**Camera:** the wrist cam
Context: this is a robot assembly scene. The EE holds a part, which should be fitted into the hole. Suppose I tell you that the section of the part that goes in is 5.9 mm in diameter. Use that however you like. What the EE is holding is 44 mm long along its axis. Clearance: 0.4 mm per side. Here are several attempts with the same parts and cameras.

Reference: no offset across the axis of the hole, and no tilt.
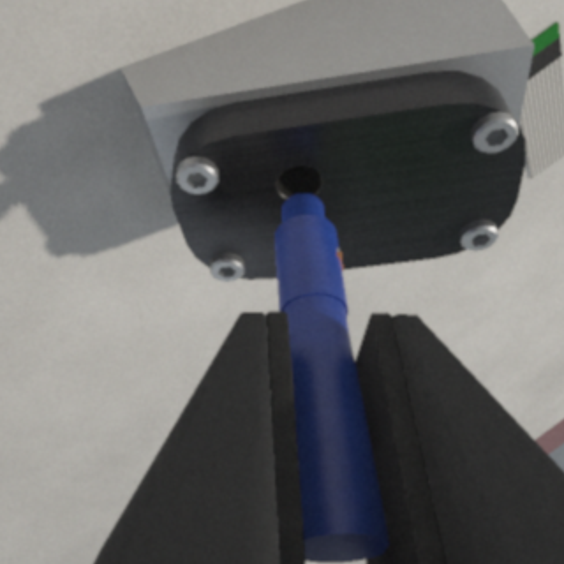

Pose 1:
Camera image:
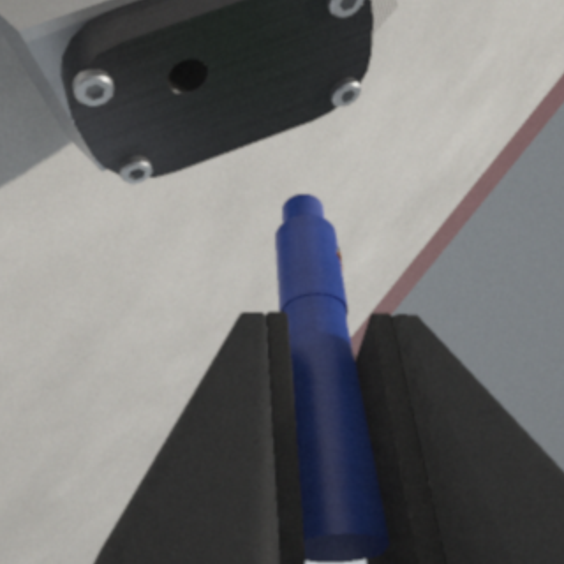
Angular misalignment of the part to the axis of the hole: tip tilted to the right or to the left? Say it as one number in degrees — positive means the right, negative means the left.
15
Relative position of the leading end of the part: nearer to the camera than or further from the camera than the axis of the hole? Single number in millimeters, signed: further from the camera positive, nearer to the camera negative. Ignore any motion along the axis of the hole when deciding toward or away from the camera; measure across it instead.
4.9
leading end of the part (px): (302, 207)
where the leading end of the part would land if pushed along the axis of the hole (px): (236, 78)

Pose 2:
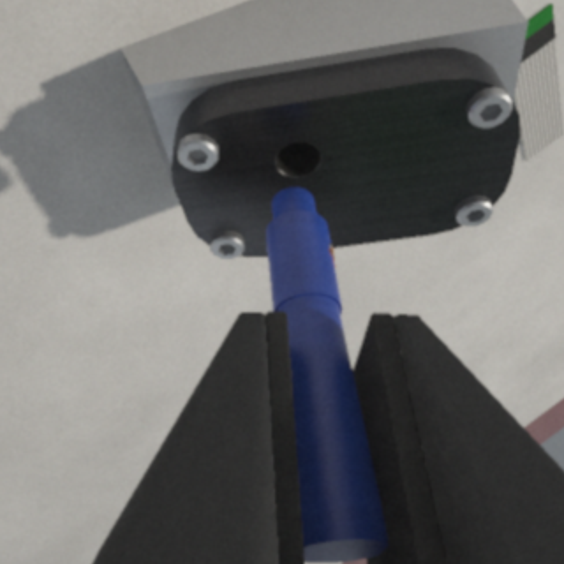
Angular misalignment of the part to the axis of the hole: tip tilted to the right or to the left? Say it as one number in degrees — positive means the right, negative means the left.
-1
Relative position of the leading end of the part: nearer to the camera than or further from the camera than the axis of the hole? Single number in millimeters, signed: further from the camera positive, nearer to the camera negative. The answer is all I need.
-0.3
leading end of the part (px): (292, 201)
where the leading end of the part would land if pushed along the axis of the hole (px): (288, 160)

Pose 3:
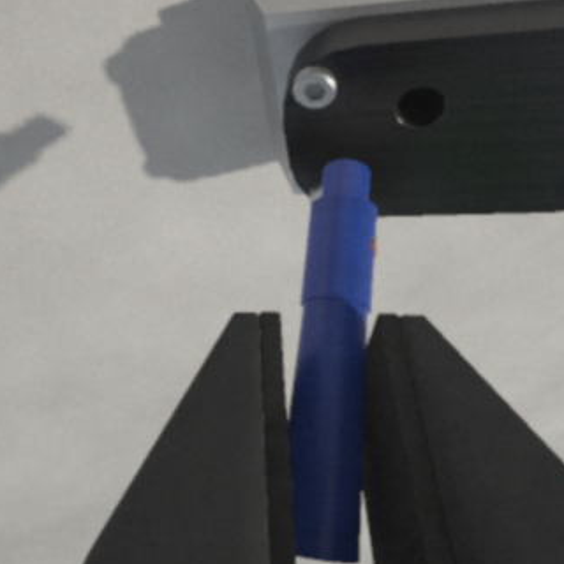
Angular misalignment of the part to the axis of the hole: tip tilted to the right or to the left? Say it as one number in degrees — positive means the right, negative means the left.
4
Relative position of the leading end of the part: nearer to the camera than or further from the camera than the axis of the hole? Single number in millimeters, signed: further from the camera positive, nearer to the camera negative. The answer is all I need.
0.1
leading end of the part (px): (346, 170)
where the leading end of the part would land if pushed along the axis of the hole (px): (348, 114)

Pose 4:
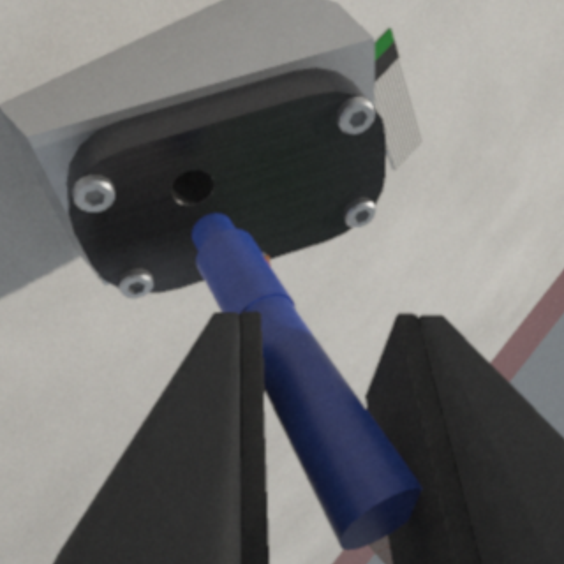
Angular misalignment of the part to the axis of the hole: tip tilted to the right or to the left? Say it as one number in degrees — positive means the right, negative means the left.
-8
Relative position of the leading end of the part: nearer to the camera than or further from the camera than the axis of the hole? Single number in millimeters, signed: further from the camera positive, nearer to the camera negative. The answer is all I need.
-1.1
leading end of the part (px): (211, 229)
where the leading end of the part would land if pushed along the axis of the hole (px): (195, 181)

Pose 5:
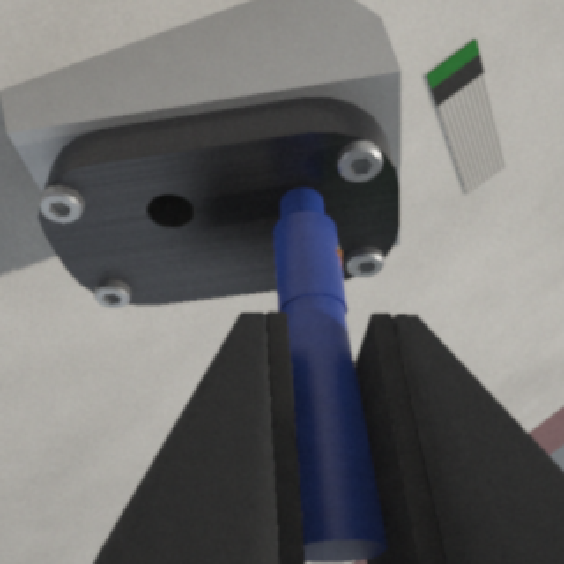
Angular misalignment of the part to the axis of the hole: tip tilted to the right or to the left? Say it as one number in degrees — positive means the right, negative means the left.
0
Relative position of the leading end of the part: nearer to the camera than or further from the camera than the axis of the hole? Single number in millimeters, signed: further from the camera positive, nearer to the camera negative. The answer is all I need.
-3.2
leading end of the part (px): (301, 201)
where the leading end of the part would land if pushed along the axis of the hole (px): (300, 196)

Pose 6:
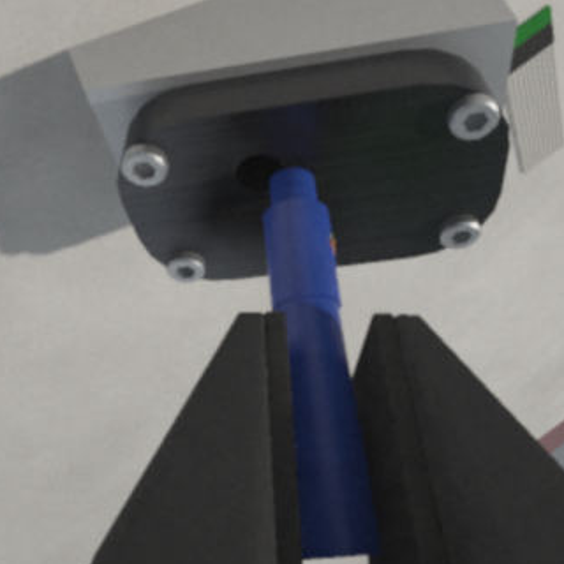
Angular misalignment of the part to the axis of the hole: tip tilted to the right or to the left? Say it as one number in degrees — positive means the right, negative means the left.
-2
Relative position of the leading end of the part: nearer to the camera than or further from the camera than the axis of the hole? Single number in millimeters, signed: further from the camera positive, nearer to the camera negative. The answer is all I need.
0.6
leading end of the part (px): (291, 180)
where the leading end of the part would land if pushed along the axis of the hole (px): (291, 175)

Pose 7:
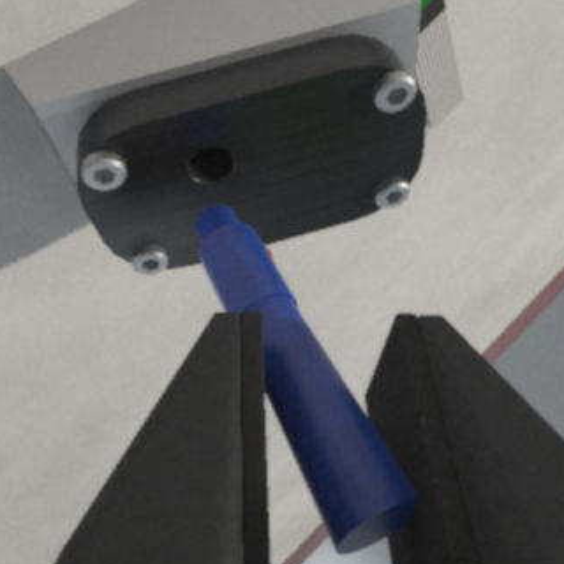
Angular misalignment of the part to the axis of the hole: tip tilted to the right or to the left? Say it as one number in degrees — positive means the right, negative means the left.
-11
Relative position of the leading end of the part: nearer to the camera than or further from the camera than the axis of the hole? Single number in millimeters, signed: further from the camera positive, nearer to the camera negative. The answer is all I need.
3.1
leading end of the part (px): (214, 220)
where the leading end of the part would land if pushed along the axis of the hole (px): (205, 182)
